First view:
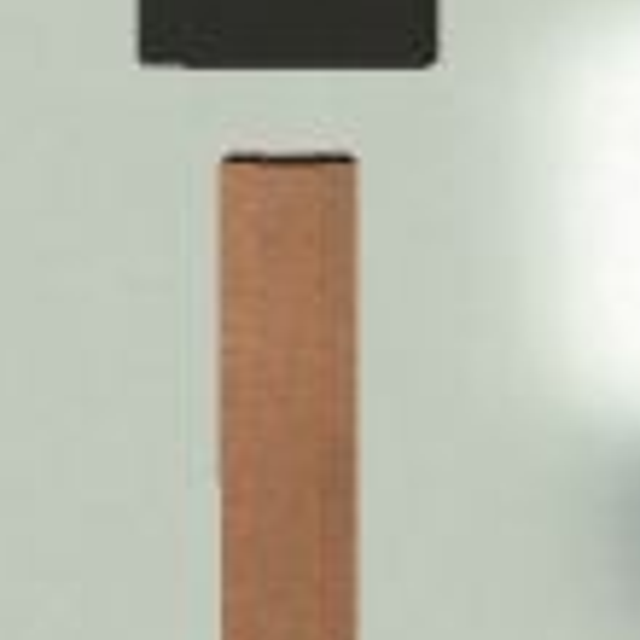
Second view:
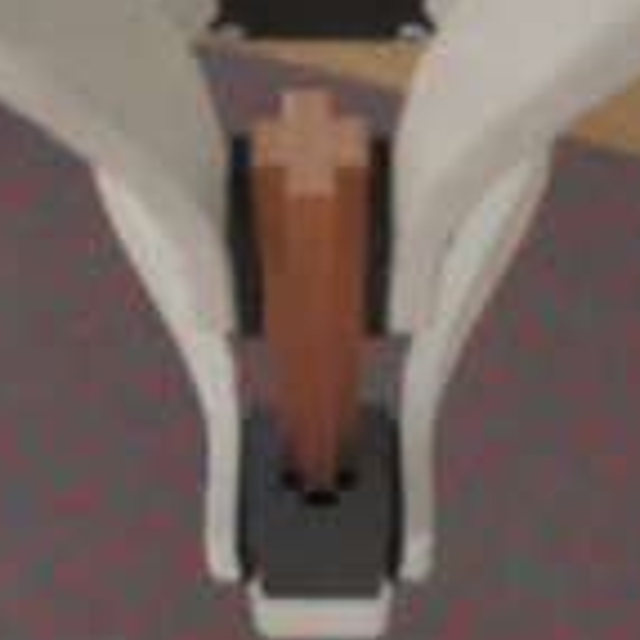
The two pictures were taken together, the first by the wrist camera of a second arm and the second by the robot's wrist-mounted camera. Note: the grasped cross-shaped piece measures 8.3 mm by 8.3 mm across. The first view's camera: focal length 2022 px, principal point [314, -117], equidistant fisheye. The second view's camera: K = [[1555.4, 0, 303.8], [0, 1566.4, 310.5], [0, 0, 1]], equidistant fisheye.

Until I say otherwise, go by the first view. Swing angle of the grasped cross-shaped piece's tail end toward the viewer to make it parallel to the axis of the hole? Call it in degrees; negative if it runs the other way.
0.0
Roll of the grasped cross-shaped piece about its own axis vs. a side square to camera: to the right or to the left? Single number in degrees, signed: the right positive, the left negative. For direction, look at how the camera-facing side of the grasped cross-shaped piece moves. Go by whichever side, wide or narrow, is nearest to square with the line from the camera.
-0.7
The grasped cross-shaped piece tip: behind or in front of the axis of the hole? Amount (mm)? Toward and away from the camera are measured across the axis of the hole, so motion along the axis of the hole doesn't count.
0.0 mm
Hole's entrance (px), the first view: [289, 66]
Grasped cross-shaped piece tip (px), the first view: [289, 153]
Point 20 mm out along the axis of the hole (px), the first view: [289, 397]
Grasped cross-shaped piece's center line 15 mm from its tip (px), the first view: [289, 401]
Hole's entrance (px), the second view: [319, 469]
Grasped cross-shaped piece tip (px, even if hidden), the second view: [318, 457]
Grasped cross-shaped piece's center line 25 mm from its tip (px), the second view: [316, 386]
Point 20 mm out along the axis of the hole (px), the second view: [317, 417]
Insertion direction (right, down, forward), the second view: [0.02, 0.37, 0.93]
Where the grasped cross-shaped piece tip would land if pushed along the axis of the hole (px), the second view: [319, 469]
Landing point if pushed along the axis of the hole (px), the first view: [289, 66]
